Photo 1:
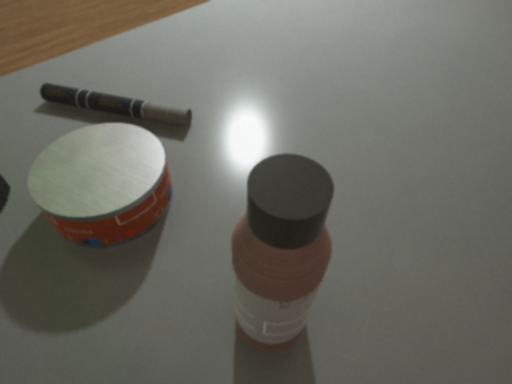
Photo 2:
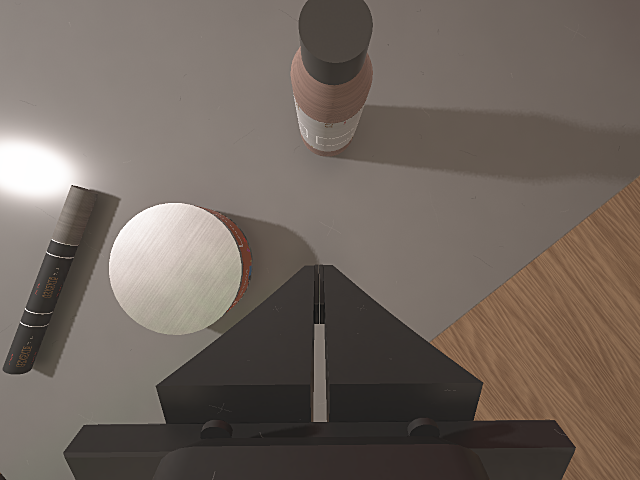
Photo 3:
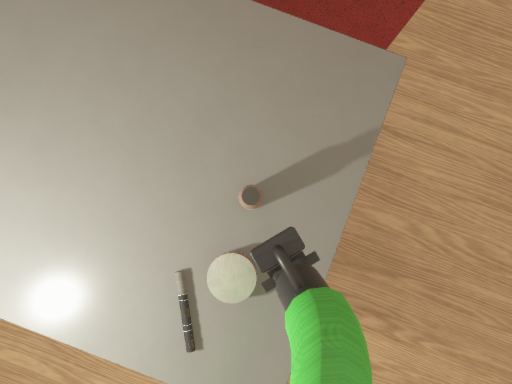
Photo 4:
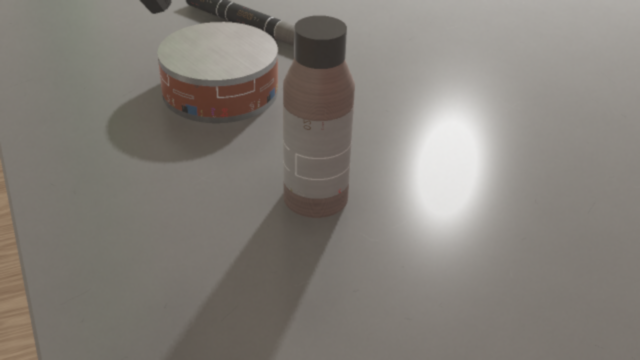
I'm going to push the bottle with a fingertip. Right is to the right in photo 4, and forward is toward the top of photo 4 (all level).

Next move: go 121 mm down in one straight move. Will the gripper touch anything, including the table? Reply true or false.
true
